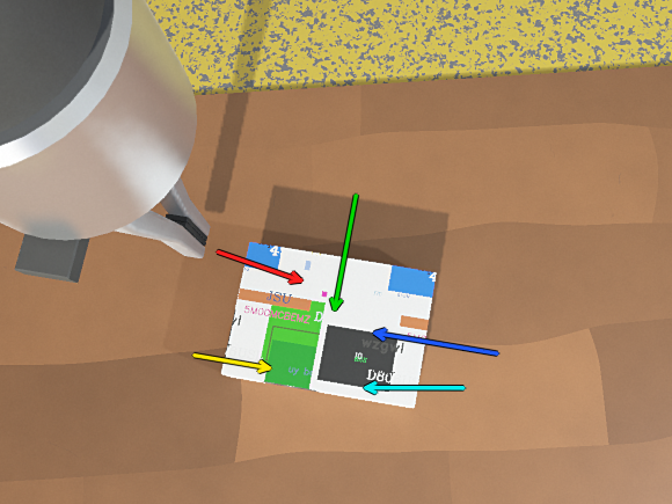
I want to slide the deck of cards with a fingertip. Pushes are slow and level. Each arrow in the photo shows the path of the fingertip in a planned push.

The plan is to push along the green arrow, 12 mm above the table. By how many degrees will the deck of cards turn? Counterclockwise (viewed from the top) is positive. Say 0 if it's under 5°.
0
